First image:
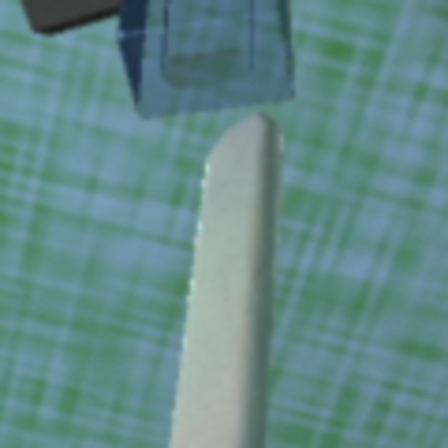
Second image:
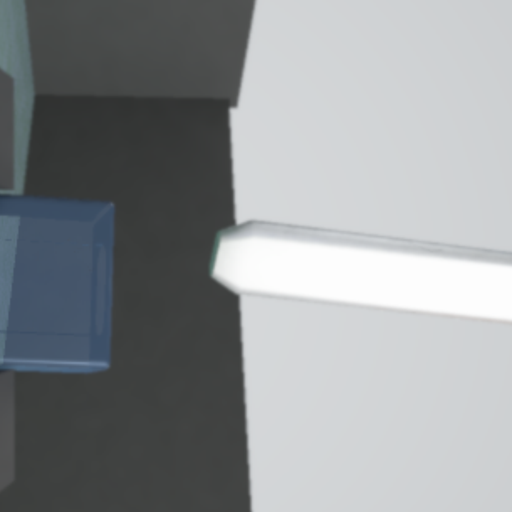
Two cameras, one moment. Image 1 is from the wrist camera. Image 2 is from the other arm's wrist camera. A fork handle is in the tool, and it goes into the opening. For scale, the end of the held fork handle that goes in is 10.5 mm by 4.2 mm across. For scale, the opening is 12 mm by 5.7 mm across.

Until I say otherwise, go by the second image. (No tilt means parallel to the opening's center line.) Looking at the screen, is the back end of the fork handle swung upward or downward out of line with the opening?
downward
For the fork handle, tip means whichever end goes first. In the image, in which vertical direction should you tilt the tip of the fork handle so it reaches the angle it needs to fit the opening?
Down
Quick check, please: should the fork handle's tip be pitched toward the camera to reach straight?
Yes
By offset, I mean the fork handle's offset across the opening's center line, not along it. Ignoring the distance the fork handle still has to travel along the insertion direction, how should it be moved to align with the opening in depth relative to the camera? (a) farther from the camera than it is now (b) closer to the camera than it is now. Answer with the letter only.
a
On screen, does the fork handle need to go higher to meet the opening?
No
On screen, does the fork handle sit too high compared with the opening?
Yes
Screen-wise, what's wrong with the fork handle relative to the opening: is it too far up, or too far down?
It's too far up on the screen.
